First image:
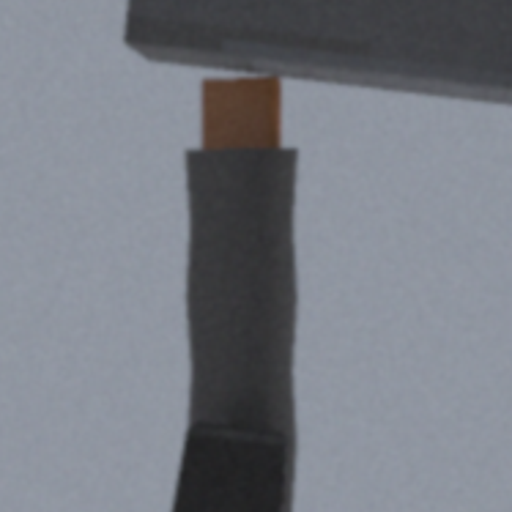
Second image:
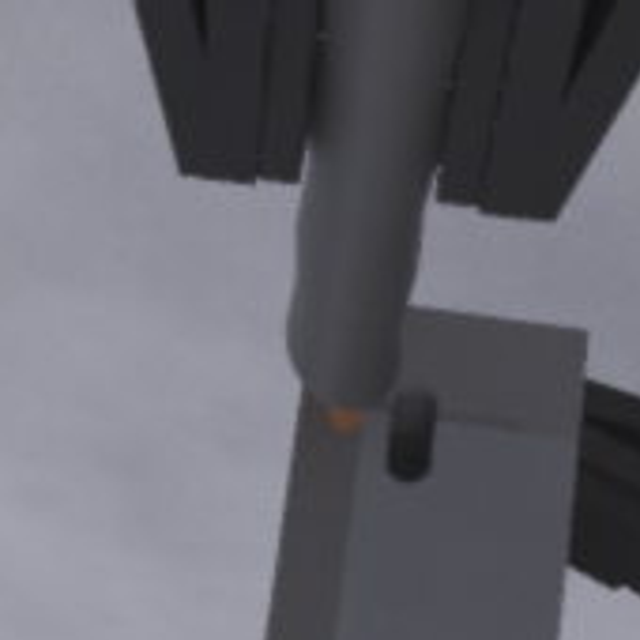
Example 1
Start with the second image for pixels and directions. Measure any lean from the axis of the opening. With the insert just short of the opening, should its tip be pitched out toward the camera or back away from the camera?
Out toward the camera
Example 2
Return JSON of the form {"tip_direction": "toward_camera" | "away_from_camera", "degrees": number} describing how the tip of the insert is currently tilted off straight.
{"tip_direction": "away_from_camera", "degrees": 8}
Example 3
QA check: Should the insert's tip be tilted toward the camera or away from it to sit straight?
The tip should be tilted 8° toward the camera.
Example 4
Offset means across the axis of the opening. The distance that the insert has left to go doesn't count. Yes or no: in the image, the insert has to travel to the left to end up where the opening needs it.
No
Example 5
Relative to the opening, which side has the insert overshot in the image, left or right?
Left
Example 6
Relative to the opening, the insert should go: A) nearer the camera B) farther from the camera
A
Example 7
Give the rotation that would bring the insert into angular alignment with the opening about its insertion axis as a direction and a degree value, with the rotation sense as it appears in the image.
clockwise 22 deg
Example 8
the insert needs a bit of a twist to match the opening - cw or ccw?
cw
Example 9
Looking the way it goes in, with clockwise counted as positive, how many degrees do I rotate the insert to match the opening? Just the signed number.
+22
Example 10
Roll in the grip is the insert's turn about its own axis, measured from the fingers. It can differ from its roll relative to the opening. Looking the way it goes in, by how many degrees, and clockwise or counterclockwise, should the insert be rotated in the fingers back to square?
It should be rotated 22° clockwise back to square.
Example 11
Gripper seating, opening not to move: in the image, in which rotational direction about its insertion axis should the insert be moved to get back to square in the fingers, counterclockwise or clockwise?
Clockwise
